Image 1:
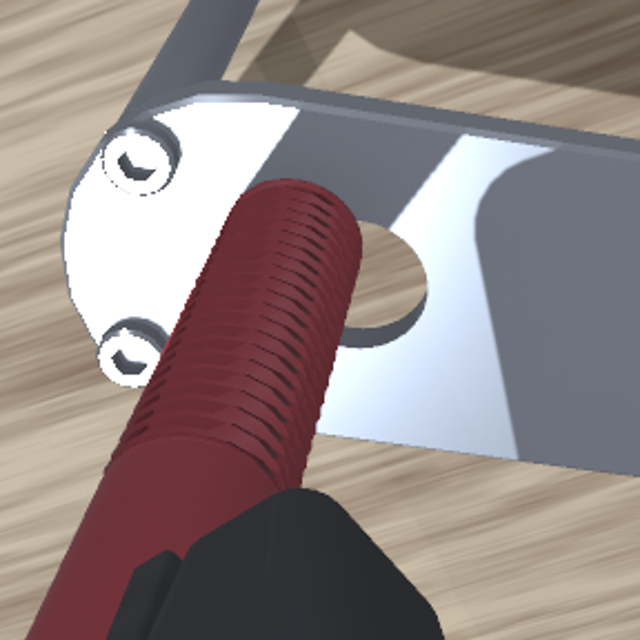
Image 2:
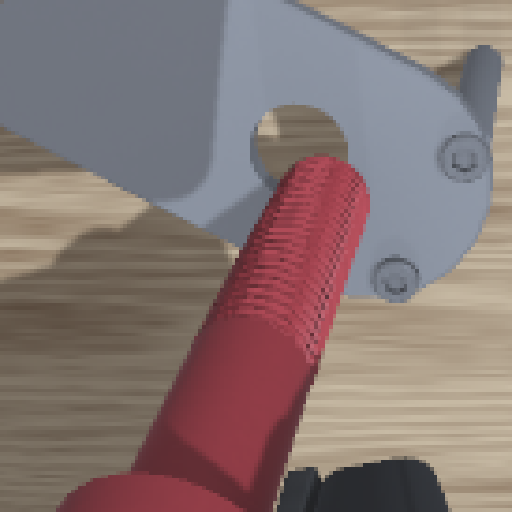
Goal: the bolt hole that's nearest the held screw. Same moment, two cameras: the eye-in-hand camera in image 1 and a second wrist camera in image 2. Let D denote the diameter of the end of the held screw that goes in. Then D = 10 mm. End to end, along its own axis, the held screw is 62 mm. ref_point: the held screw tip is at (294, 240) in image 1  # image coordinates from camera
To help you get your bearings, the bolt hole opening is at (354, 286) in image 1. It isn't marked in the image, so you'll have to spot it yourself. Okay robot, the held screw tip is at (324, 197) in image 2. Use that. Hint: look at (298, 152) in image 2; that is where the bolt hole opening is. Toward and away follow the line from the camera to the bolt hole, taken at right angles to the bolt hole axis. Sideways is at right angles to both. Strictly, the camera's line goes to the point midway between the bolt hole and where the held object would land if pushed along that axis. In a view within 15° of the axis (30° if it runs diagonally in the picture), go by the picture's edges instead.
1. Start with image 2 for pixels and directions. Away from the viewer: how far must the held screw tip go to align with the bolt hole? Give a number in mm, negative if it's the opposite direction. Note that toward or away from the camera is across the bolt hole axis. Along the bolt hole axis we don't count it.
-2.8
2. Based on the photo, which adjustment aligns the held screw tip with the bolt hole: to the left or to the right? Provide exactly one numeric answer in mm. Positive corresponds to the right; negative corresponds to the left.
-4.7
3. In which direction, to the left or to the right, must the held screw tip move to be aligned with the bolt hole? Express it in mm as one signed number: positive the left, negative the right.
4.7
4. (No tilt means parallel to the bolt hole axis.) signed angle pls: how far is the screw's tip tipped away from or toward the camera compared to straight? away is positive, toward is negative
-1.8°
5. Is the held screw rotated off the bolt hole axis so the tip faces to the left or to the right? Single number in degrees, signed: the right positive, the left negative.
-1.4
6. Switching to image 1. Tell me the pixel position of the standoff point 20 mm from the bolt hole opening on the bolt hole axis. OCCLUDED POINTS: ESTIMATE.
(318, 449)
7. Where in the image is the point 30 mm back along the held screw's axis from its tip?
(202, 487)
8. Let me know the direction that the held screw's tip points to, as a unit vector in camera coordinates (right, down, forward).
[0.00, -0.48, 0.88]
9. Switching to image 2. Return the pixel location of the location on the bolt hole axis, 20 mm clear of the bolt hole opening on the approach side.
(249, 229)
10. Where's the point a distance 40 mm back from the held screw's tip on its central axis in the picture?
(226, 427)
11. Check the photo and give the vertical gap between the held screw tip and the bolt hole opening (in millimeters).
0.3 mm
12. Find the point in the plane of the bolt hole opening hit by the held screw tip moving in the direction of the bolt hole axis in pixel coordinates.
(324, 196)
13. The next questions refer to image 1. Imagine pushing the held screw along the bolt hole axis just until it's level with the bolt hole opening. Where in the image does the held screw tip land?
(295, 238)
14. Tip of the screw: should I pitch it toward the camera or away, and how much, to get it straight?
Toward, 1.7°
